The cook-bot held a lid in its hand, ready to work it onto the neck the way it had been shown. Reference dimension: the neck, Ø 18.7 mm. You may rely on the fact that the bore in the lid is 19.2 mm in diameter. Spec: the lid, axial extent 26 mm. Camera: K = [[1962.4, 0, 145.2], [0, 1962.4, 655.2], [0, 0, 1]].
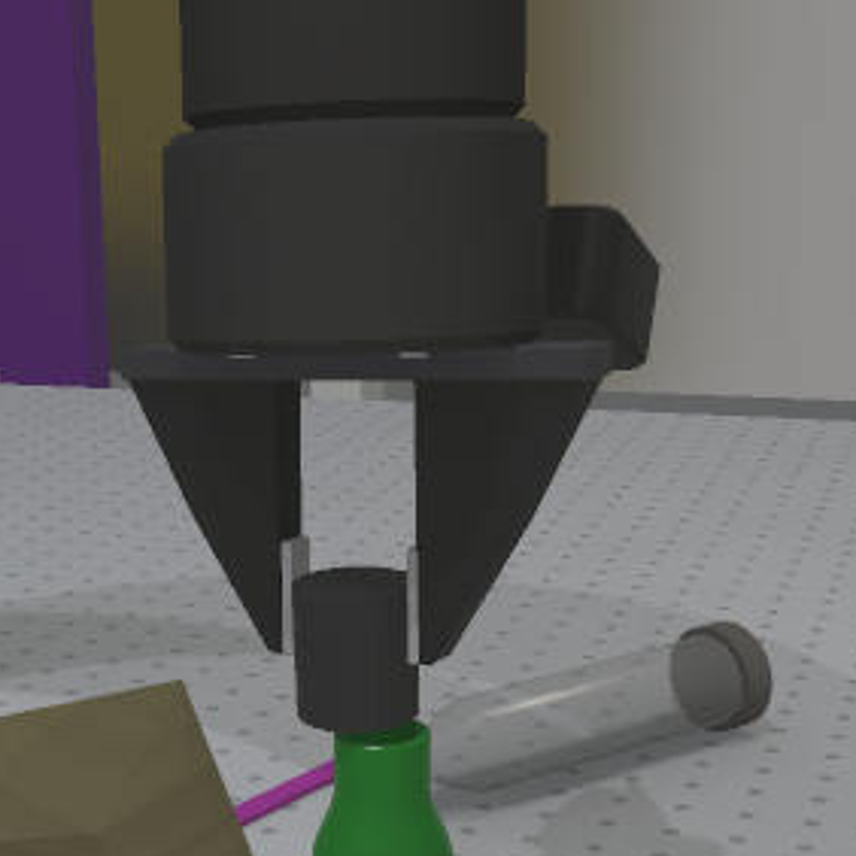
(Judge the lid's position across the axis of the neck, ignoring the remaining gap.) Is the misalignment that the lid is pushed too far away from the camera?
Yes

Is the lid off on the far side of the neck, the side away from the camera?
Yes

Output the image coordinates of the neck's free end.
(381, 730)

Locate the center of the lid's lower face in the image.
(358, 712)

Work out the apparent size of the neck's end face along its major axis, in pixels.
97 px

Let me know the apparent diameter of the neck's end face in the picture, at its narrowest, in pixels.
34 px

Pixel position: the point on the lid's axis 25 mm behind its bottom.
(353, 588)

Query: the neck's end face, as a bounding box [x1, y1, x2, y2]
[333, 713, 430, 747]

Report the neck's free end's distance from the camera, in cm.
38.1 cm

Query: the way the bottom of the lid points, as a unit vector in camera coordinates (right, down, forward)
[0.07, 0.95, 0.30]

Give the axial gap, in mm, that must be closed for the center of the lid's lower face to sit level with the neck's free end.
3 mm

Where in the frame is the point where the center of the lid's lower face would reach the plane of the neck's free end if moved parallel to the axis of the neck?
(358, 725)

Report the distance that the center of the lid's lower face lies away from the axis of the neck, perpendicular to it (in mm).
5 mm
